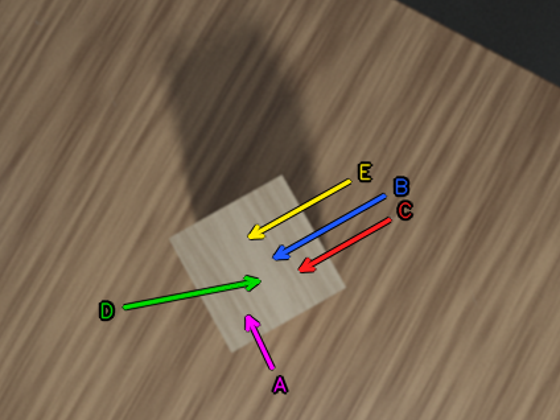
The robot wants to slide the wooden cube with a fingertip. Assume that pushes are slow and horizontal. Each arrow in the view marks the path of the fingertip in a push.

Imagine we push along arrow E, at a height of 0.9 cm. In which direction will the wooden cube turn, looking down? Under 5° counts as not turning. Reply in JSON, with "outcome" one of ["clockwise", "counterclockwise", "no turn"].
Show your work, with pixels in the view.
The push goes from [349, 181] to [250, 236].
In the view, it goes mostly left.
The center of mass is at [262, 263].
The push's line passes above the center of mass.
Pushing left, above the center of mass, turns it counterclockwise.
Answer: {"outcome": "counterclockwise"}
